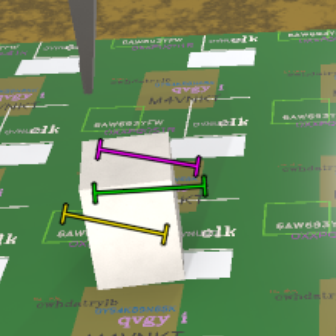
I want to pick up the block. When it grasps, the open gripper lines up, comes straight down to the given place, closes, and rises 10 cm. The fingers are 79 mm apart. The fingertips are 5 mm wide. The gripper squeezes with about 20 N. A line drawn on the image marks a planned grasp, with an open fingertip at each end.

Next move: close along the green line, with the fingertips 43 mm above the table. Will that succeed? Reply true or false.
false
